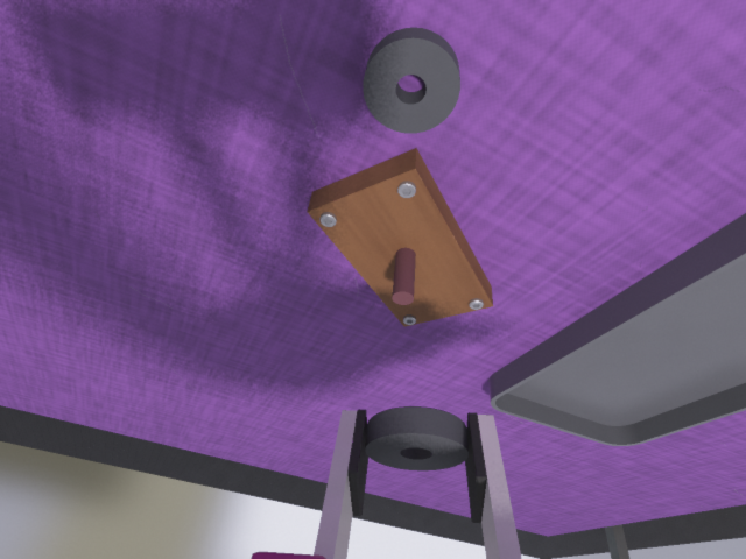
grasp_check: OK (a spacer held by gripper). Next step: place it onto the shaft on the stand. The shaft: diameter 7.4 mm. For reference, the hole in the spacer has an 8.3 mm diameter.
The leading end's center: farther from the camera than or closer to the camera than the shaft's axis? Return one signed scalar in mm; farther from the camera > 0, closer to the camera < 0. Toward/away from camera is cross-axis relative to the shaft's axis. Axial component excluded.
-4.0
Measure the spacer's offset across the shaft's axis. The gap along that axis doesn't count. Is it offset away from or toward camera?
Toward
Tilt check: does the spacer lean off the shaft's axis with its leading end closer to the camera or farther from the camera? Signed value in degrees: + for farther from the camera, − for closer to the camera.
1
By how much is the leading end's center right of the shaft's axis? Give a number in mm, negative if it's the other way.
5.9
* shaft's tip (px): (402, 298)
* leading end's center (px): (416, 427)
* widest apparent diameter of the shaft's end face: 22 px
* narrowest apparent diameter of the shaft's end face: 13 px
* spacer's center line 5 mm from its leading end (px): (416, 446)
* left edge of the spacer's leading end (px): (367, 425)
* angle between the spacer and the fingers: 20 degrees
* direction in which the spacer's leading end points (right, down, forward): [0.07, -0.76, 0.65]
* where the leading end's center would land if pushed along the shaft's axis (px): (420, 292)
